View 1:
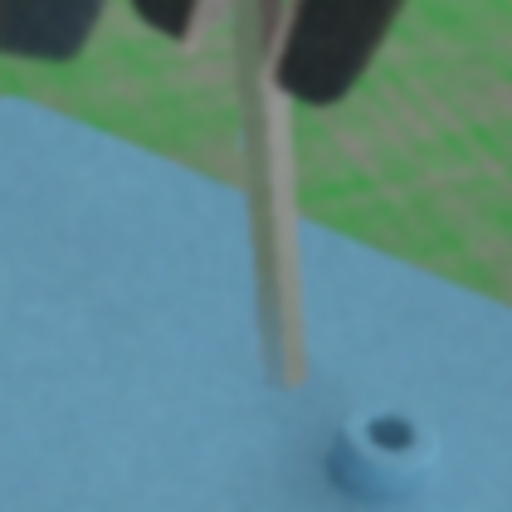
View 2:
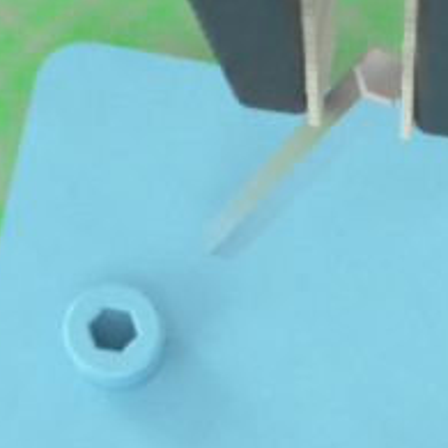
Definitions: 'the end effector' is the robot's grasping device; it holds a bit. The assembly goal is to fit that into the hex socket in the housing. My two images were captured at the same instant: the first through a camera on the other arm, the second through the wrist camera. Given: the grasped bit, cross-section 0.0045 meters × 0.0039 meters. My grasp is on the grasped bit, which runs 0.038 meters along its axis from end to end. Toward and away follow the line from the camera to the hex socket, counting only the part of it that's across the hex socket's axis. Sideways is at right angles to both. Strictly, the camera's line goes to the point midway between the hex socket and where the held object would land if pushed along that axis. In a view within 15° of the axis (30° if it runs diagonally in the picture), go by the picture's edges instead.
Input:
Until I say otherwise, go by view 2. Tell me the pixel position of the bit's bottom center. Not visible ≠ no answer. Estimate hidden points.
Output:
[223, 238]
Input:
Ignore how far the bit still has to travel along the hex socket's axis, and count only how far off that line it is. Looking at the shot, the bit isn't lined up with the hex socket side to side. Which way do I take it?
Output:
Left
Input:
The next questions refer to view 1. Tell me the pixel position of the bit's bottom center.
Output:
[284, 379]
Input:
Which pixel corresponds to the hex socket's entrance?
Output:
[390, 431]
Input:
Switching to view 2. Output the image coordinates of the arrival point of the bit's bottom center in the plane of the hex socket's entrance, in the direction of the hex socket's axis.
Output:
[224, 271]
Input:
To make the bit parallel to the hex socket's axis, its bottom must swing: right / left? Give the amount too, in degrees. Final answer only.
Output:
Right, 17°
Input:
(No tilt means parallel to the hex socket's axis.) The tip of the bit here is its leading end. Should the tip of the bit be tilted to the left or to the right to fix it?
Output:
The tip should be tilted to the right.
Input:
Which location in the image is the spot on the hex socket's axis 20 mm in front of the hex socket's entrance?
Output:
[93, 241]
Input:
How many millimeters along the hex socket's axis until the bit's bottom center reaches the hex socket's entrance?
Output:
7.5 mm
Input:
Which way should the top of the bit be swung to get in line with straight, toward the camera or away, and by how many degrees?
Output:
Away from the camera, 8°
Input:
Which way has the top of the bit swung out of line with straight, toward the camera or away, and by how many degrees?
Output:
Toward the camera, 8°
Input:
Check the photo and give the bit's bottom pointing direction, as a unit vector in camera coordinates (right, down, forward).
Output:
[-0.38, 0.12, 0.92]
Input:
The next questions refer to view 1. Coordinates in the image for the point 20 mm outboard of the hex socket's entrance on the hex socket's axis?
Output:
[452, 266]
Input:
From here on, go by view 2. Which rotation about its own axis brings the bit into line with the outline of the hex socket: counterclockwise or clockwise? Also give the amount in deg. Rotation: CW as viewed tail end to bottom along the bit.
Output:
0°
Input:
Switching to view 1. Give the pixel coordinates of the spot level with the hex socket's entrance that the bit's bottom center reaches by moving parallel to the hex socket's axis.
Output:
[265, 437]
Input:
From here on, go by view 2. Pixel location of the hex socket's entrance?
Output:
[113, 328]
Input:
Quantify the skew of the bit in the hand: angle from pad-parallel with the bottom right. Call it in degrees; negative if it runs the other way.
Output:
-23
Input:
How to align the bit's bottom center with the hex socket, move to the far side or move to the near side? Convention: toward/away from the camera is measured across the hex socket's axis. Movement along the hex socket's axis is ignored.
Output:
Near side
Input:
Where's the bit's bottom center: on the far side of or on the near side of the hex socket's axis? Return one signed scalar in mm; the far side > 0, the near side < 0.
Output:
4.6
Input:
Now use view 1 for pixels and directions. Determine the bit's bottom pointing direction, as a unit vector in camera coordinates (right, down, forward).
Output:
[0.18, 0.77, 0.62]
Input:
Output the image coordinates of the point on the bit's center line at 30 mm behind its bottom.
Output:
[261, 66]
